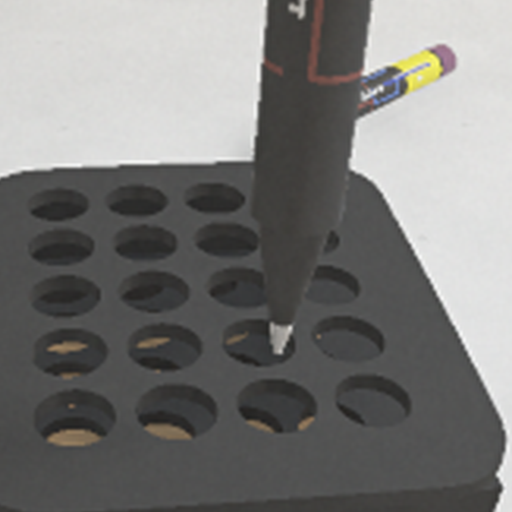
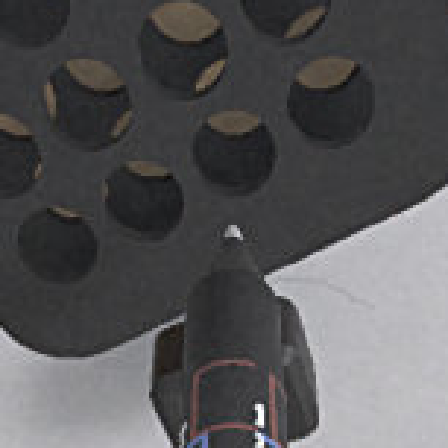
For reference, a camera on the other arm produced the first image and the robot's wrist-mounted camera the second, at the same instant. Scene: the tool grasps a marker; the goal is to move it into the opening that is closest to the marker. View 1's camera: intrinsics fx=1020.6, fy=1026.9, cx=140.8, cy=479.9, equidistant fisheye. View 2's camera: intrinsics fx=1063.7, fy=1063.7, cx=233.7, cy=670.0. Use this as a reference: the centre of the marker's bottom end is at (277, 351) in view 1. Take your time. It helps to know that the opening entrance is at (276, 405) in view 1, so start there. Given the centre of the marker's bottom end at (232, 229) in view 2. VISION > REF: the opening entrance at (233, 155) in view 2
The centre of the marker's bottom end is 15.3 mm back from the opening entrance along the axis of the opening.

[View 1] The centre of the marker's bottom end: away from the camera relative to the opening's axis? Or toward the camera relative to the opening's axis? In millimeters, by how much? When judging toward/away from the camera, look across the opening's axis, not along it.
4.8 mm toward
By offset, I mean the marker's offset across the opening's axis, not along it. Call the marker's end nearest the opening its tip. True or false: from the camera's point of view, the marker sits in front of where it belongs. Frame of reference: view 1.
True
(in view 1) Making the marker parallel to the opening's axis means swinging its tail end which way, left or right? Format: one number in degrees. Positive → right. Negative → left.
0
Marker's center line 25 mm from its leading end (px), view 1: (295, 214)
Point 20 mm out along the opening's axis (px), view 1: (289, 310)
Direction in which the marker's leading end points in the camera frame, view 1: [-0.02, 0.70, 0.71]
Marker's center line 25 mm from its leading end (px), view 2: (232, 311)
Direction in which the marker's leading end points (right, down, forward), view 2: [0.00, -0.74, 0.67]
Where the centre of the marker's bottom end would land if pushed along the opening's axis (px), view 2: (232, 185)
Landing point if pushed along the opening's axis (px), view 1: (268, 423)
